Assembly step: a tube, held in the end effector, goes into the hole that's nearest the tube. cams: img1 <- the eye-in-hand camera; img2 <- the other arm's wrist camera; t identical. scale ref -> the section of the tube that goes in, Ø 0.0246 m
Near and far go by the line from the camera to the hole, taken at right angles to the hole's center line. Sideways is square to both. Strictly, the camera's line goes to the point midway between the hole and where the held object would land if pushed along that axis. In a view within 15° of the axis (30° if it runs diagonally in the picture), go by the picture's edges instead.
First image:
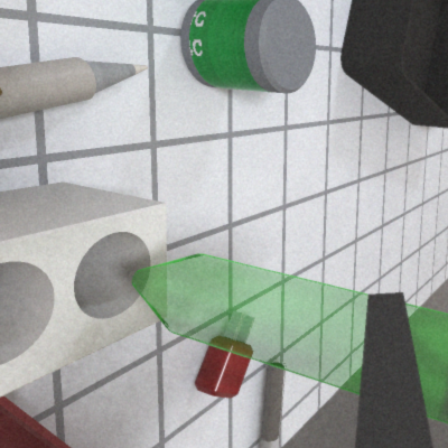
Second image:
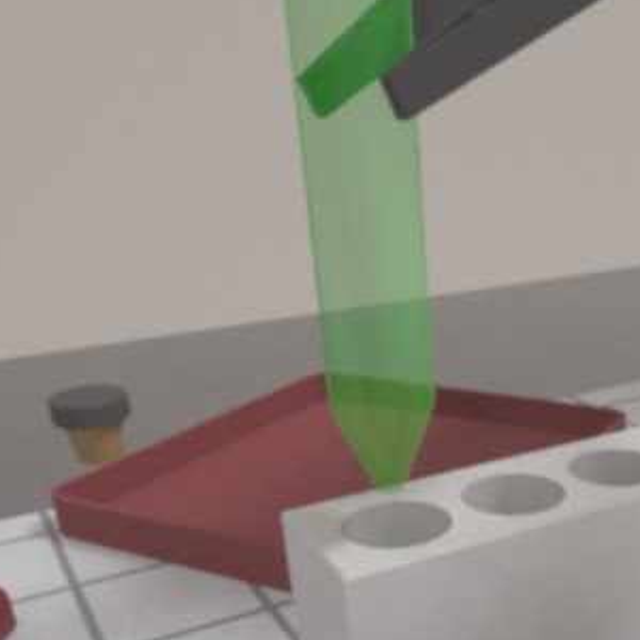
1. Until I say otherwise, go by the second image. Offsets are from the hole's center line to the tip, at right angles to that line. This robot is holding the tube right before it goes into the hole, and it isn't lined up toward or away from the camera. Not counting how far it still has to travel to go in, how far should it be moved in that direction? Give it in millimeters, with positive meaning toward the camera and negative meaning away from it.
-1 mm
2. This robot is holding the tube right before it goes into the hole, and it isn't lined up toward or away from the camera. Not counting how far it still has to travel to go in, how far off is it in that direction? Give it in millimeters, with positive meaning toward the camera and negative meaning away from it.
+1 mm
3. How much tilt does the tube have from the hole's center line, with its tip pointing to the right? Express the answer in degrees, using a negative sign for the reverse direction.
0
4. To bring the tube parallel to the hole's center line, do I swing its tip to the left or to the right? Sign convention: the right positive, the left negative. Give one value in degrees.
0
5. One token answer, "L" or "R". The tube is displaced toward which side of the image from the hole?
L
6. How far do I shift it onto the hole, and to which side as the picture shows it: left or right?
1 mm to the right
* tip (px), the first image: (139, 278)
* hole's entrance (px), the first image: (115, 274)
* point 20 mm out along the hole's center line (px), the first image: (160, 288)
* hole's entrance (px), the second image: (396, 523)
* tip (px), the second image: (389, 489)
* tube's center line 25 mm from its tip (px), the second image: (381, 391)
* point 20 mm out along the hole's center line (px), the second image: (390, 449)
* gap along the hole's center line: 10 mm
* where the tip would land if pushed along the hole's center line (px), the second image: (392, 525)
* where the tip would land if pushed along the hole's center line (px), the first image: (118, 272)
